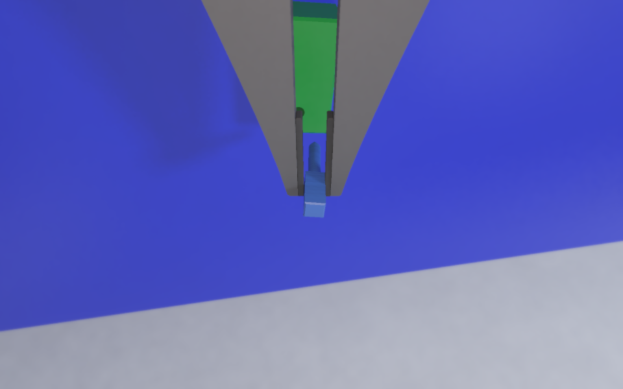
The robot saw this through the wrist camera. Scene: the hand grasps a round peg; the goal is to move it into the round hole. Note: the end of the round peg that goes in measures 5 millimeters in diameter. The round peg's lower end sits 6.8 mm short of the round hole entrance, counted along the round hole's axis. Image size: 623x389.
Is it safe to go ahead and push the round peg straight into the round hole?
No. Swing the round peg's rear end 6° right and 3° towards the camera, pivoting on its tip. Shift the round peg 5 mm left and 12 mm towards the camera. Then guide it straight in.
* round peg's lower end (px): [314, 143]
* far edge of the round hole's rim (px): [299, 118]
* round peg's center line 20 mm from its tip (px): [314, 174]
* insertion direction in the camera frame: [-0.09, -0.66, 0.74]
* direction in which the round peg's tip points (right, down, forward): [0.01, -0.71, 0.71]
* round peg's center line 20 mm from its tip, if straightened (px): [319, 172]
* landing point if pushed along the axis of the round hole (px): [313, 134]
